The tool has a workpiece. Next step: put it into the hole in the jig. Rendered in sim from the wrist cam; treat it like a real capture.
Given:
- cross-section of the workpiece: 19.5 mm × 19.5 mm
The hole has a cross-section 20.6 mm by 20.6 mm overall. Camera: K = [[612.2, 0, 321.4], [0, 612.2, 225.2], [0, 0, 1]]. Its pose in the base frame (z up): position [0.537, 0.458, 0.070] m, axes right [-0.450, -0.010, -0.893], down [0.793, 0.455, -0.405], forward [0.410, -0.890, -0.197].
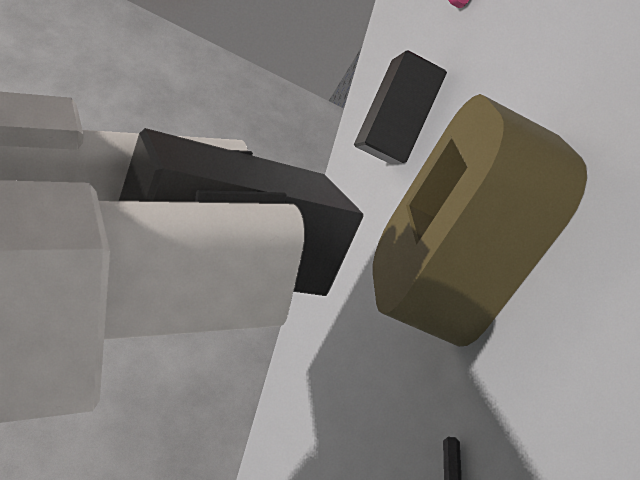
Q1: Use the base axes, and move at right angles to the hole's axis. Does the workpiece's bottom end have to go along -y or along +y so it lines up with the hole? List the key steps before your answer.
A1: Move down in the image ≈ -19.5 mm, along [0.93, 0.36, 0.00]
Move farther from the camera ≈ 12.0 mm, along [0.36, -0.93, 0.00]
y: -19.5 × 0.36 + 12.0 × -0.93 = -18.2 mm
So: -y

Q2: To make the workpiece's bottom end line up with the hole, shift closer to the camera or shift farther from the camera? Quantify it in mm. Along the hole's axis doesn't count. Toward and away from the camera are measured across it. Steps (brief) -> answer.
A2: Leading end at (329, 233), hole at (433, 187)
Gap along the axis ≈ 21.0 mm
Pushed straight in, it lands at (413, 271)
Its miss has a component of 18.0 px closer to the camera
Scale that way ≈ 1.5 px/mm
Offset = 18.0 / 1.5 = 12.0 mm
So: 12.0 mm farther

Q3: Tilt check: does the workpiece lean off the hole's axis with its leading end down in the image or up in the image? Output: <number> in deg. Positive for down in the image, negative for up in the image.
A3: -10

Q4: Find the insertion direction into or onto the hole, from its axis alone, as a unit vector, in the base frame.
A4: [0.00, 0.00, -1.00]

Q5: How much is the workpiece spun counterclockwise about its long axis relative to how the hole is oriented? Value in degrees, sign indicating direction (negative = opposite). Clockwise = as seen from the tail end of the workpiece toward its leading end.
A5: 7

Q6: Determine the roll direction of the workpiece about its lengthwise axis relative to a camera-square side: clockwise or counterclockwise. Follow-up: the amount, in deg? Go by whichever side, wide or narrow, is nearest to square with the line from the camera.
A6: 23° clockwise

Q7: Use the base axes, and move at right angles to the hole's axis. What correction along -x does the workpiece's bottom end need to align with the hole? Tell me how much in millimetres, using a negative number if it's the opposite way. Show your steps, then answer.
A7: Move down in the image ≈ -19.5 mm, along [0.93, 0.36, 0.00]
Move farther from the camera ≈ 12.0 mm, along [0.36, -0.93, 0.00]
x: -19.5 × 0.93 + 12.0 × 0.36 = -13.8 mm
So: 13.8

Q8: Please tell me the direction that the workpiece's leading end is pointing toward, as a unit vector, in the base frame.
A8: [-0.03, -0.39, -0.92]

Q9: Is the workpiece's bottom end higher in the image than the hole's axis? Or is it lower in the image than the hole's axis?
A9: Lower

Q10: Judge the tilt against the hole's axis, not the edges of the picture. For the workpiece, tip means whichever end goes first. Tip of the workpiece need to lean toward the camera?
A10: Yes

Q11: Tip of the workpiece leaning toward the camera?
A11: No
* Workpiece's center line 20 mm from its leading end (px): (244, 217)
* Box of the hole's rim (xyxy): [407, 136, 466, 242]
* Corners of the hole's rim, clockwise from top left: (449, 136), (466, 167), (417, 242), (407, 204)
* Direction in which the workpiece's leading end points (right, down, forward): [0.84, 0.17, 0.51]
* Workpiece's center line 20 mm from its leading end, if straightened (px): (243, 195)
